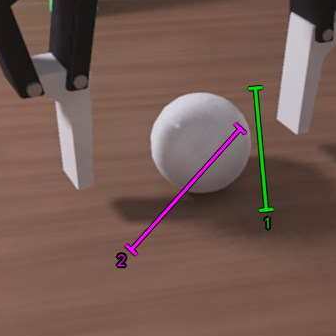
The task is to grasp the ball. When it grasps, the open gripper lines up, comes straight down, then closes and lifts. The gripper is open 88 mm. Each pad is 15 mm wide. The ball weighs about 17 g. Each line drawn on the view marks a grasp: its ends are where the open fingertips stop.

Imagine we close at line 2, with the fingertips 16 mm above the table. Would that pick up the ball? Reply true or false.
true
